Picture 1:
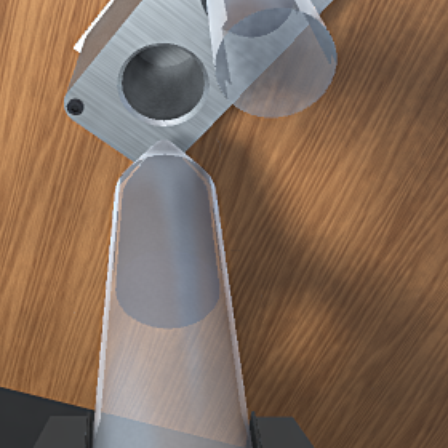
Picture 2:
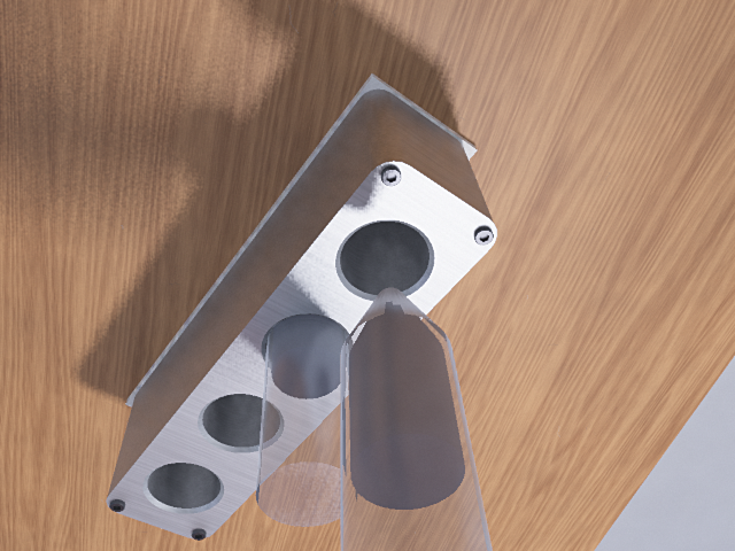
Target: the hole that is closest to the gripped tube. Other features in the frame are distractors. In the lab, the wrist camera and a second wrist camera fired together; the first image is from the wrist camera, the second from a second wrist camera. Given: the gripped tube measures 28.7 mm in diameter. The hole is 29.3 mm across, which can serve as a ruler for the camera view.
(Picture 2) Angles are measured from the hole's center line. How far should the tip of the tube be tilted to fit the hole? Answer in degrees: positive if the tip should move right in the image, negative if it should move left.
-2°

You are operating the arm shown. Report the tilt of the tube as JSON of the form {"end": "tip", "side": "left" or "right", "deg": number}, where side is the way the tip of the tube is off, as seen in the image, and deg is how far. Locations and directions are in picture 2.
{"end": "tip", "side": "right", "deg": 2}

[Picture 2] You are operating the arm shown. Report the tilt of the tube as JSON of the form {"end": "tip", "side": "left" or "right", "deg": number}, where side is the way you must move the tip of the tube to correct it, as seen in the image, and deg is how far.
{"end": "tip", "side": "left", "deg": 2}

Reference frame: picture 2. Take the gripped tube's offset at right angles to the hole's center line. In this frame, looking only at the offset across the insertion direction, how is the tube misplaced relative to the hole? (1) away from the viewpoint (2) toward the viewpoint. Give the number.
2
